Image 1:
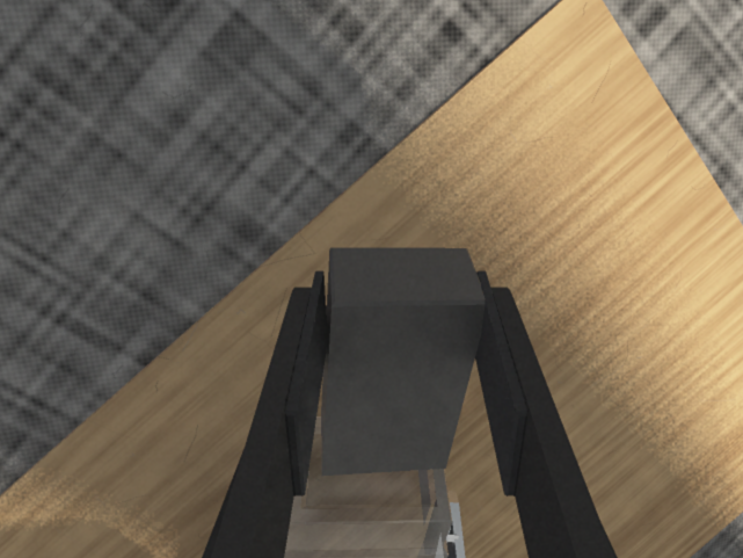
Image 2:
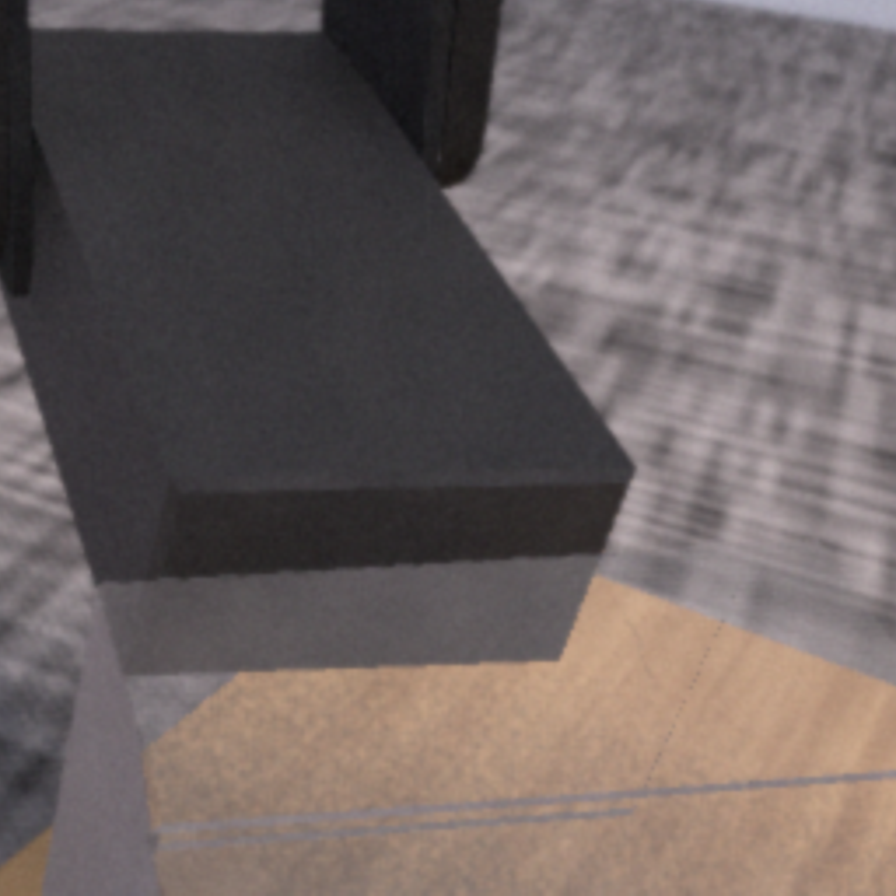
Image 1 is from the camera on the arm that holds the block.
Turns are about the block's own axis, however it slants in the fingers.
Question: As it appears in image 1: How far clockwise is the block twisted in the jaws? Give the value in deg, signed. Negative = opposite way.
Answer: -7
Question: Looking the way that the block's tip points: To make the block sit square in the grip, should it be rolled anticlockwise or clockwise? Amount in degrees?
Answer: 7° clockwise
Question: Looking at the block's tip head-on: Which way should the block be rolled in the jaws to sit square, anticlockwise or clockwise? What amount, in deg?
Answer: 7° anticlockwise
